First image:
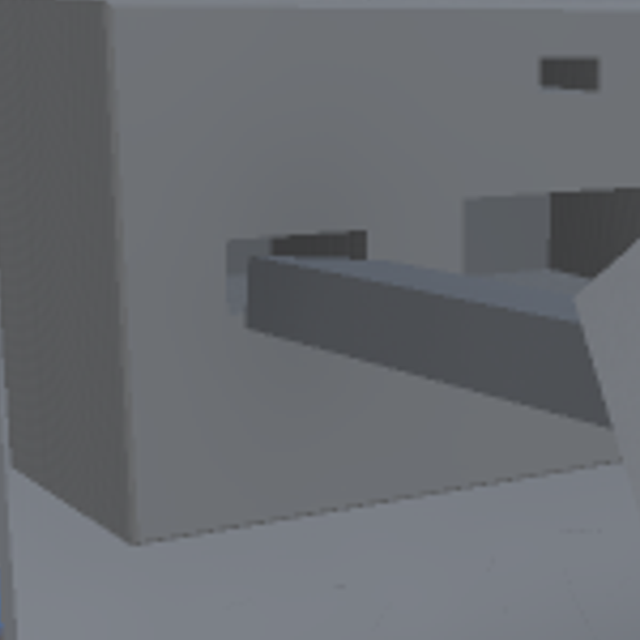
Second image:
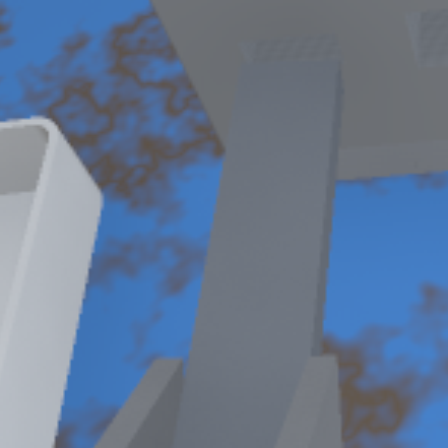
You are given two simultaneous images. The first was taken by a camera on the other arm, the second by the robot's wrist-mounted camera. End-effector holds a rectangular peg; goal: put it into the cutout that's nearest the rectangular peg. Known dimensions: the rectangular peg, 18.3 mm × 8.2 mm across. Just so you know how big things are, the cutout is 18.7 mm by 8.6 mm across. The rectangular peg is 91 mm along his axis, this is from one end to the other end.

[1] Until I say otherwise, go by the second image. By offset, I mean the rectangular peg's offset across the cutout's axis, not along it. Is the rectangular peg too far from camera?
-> Yes
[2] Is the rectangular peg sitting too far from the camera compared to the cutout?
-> Yes
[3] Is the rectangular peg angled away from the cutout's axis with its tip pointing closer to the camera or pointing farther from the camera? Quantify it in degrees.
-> 2.4° farther
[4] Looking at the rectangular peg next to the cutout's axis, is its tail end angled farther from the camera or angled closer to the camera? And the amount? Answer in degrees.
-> 2.4° closer
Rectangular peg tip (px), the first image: (317, 293)
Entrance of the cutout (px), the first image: (298, 272)
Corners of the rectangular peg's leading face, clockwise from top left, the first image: (248, 255), (387, 260), (382, 329), (245, 328)
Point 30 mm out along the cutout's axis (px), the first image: (436, 313)
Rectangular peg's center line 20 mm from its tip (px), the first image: (410, 314)
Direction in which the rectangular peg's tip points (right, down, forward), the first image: [-0.59, -0.23, 0.78]
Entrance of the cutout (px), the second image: (292, 53)
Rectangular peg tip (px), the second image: (293, 76)
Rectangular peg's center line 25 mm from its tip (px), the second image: (279, 178)
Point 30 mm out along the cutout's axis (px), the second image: (275, 178)
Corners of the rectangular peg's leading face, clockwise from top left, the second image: (240, 62), (338, 59), (343, 90), (248, 93)
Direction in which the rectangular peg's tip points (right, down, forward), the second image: [-0.02, -0.76, 0.65]
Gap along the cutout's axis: 4.4 mm
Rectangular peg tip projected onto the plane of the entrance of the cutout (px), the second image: (295, 60)
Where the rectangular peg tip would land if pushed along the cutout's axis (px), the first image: (299, 288)
